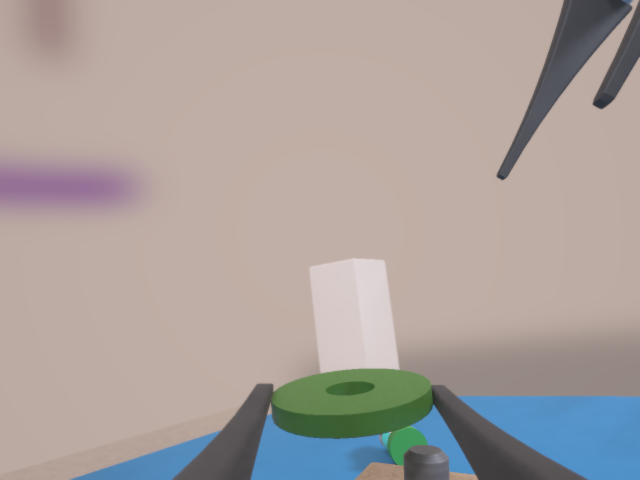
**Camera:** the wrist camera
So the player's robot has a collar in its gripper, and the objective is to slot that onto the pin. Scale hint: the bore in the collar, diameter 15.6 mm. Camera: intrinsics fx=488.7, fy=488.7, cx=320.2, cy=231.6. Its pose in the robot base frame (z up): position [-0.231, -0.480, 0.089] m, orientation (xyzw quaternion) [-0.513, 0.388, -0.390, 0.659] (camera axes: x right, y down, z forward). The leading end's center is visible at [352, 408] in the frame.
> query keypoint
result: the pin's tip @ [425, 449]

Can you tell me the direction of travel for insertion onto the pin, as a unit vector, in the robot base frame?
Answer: [0.00, 0.11, -0.99]
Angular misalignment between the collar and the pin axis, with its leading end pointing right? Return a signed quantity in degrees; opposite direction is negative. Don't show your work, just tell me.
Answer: 4
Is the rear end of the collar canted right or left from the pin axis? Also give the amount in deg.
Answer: 4° left
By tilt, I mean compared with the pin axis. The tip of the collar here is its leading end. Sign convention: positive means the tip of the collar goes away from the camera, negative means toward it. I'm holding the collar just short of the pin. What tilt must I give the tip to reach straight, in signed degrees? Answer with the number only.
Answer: -5
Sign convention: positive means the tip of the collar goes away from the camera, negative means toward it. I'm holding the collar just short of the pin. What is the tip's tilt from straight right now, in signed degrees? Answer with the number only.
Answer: 5
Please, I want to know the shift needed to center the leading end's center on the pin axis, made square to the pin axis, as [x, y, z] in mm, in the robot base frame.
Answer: [8.1, -20.9, -2.3]
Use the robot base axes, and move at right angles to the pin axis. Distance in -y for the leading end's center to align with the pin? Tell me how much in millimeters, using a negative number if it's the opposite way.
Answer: 20.9
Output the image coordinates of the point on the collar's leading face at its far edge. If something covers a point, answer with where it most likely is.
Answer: [355, 386]
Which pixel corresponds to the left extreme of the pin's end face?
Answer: [409, 449]
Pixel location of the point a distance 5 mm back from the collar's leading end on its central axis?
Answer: [350, 392]
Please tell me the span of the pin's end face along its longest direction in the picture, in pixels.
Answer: 32
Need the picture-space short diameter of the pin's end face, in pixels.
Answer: 10
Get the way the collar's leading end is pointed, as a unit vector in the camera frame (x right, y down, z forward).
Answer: [0.10, 0.99, -0.05]
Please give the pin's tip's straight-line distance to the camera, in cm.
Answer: 16.9 cm
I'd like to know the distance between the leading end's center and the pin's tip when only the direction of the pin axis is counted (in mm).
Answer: 12.4
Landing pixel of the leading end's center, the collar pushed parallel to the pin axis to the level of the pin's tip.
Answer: [352, 449]
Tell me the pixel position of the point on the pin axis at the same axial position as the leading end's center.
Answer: [424, 408]
